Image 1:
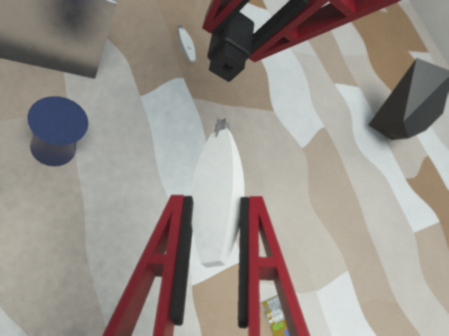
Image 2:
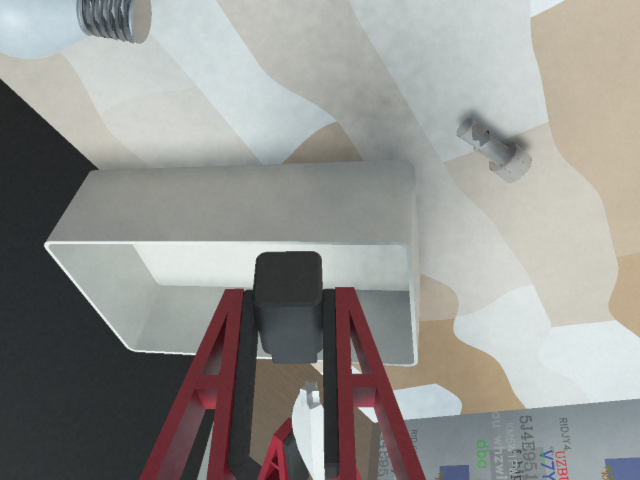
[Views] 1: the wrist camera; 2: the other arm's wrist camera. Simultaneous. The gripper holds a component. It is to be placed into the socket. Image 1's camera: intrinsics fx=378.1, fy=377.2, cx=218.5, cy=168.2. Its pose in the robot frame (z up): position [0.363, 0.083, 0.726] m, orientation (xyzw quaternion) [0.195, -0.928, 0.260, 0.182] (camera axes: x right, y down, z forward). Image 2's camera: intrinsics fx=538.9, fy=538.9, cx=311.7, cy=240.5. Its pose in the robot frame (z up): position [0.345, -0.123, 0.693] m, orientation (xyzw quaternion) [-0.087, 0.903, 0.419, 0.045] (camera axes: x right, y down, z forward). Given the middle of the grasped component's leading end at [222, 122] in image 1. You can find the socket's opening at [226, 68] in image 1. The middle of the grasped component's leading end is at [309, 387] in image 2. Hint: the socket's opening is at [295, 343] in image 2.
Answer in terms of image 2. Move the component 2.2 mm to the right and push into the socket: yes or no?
No. That move goes the wrong way. Tilt the component's back end 7 degrees further from the camera, pivoting on its tip. Roll it 28 degrees anticlockwise, as seen from its back end. Move the component 2.2 mm to the left. Then slide it straight in.
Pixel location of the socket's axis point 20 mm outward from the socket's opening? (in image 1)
[219, 112]
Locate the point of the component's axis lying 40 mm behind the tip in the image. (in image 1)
[215, 232]
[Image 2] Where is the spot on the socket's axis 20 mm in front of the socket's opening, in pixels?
[300, 385]
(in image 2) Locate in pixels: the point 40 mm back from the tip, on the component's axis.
[316, 462]
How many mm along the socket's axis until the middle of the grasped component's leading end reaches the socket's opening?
22.5 mm
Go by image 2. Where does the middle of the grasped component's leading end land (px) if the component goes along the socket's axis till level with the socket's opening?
[305, 340]
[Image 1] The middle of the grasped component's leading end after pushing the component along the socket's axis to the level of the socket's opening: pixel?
[230, 72]
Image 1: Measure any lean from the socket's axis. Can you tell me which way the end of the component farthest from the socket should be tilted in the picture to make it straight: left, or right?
Left
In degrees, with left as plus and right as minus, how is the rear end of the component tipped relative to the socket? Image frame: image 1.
-4°
